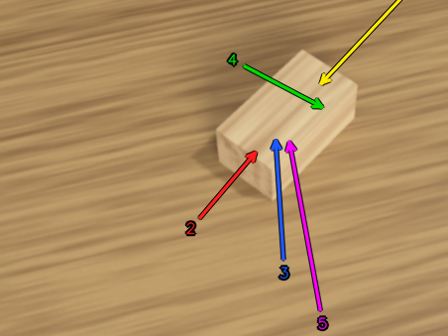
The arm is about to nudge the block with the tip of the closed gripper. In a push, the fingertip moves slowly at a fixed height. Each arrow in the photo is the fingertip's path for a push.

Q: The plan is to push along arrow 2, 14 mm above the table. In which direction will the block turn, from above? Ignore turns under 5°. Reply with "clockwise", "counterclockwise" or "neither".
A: neither
